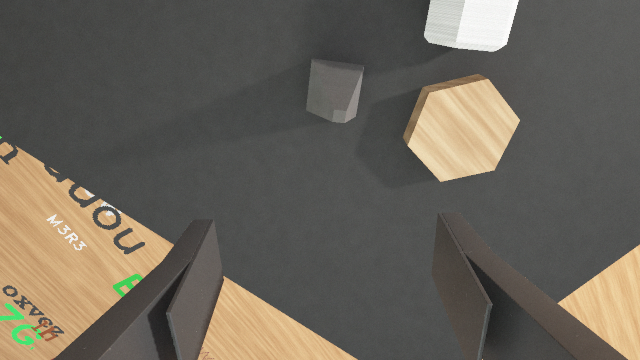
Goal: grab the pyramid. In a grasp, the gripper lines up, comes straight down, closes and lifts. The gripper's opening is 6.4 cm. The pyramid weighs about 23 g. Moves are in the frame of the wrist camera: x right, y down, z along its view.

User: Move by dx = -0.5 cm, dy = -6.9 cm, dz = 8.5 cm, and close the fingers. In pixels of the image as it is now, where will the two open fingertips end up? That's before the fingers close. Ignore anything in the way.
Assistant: [250, 86] and [375, 82]

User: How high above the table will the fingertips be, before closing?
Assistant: 4.0 cm

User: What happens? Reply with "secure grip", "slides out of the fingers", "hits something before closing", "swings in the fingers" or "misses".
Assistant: secure grip

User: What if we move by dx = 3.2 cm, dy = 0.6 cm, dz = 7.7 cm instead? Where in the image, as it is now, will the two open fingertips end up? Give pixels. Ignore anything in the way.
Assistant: [323, 235] and [454, 232]

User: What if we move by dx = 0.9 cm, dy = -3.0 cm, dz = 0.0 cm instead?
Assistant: [247, 152] and [462, 145]
